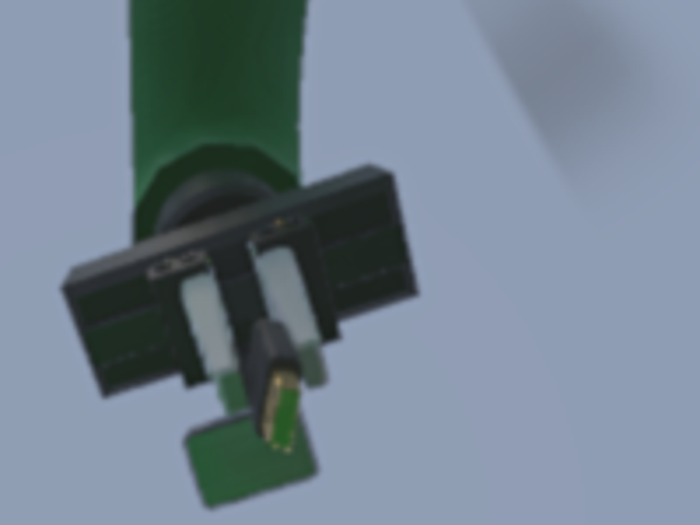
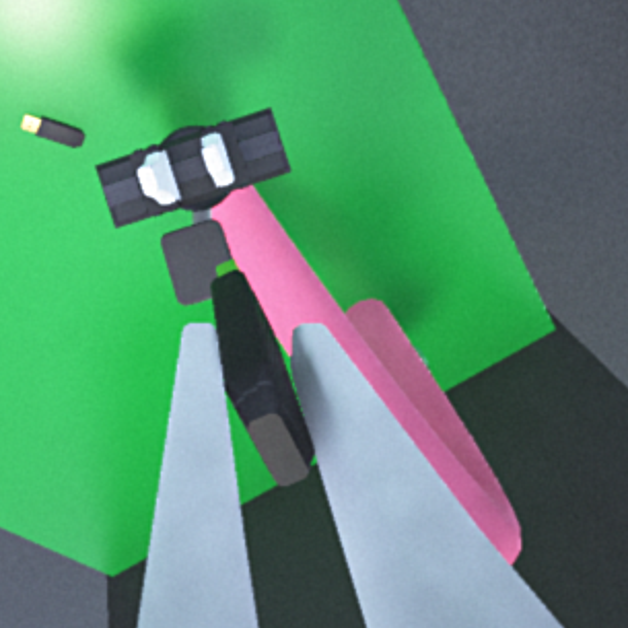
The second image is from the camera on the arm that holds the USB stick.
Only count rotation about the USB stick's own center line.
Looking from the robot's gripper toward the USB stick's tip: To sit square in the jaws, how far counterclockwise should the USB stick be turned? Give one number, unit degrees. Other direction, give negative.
-26.6
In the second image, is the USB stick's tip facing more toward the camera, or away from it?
away
